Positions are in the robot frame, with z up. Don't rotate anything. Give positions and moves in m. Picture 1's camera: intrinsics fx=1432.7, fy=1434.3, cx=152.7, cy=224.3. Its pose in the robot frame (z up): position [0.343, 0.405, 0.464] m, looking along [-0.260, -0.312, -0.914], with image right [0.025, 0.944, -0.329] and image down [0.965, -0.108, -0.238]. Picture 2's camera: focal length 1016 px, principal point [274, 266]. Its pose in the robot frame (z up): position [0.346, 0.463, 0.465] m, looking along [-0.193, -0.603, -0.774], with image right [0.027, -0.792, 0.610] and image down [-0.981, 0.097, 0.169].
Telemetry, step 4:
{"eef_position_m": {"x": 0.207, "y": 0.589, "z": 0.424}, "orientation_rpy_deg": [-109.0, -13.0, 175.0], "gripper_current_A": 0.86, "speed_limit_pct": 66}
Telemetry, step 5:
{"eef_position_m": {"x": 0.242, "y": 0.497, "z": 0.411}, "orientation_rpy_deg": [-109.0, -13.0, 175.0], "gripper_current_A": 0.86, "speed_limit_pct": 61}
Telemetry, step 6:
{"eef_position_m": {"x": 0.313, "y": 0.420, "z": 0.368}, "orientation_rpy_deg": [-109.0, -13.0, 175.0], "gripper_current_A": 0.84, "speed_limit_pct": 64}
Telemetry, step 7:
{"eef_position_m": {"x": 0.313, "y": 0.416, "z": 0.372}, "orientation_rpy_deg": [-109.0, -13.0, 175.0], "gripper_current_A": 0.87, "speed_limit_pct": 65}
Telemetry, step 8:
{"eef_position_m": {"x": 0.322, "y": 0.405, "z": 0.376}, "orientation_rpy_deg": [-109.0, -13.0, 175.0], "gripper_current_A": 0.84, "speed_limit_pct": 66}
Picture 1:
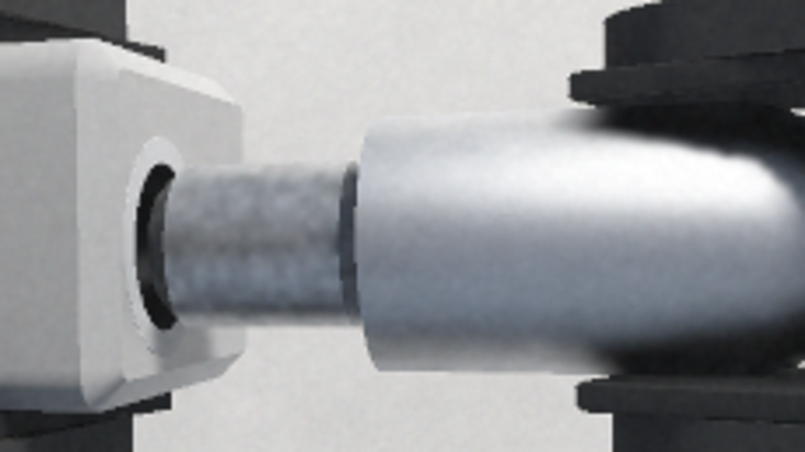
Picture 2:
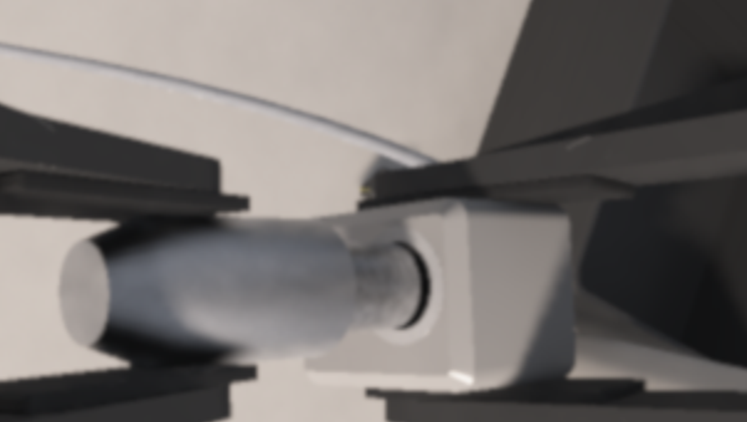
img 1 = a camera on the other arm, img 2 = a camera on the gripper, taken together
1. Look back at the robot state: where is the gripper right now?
{"x": 0.322, "y": 0.405, "z": 0.376}
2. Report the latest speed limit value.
66%
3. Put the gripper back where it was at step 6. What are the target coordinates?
{"x": 0.313, "y": 0.420, "z": 0.368}
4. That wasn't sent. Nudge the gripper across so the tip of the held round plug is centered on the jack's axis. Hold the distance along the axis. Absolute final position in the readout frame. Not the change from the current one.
{"x": 0.322, "y": 0.405, "z": 0.376}
